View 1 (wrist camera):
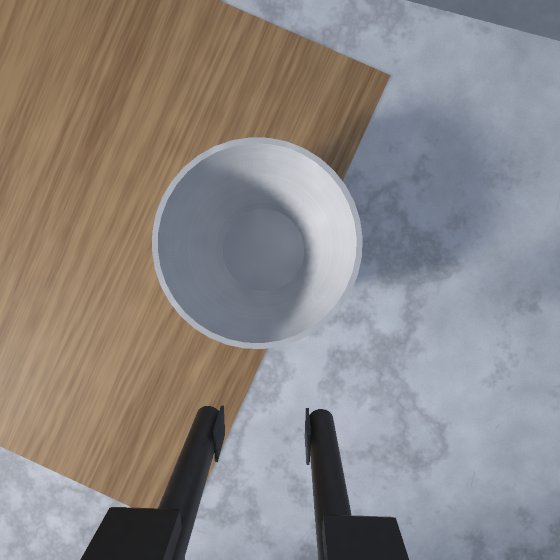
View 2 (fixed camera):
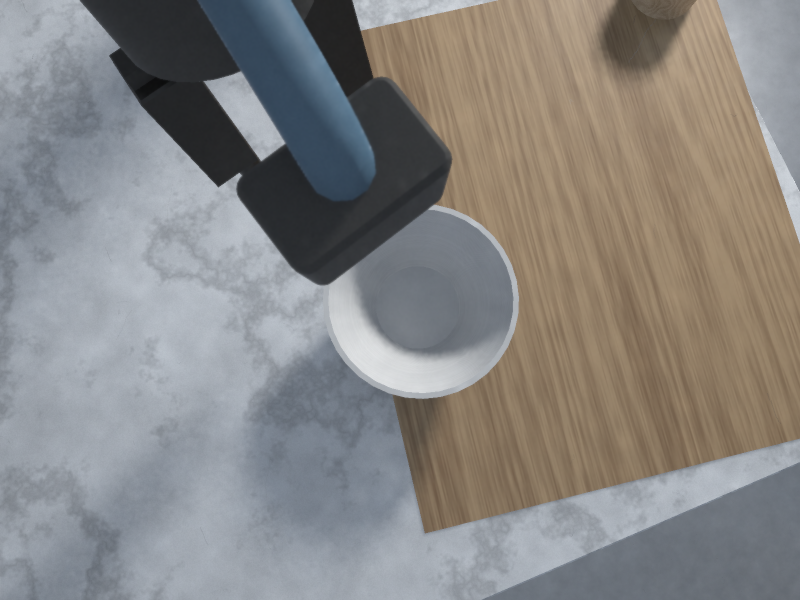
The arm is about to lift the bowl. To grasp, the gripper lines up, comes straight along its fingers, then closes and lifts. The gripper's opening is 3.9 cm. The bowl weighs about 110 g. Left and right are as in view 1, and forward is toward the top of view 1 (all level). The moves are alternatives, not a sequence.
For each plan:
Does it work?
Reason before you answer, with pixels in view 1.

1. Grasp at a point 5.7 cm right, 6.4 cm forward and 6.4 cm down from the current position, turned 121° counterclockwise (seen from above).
Open fingertips: (341, 258) and (370, 308)
Their height above the table: 2.6 cm
Way in: a finger hits the bowl at (360, 227).
Answer: No

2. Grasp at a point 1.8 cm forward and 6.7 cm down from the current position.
Open fingertips: (244, 349) and (300, 350)
Their height above the table: 2.3 cm
Way in: clear.
Between the pads: nothing. They close 0.8 cm to the side of it.
Answer: No
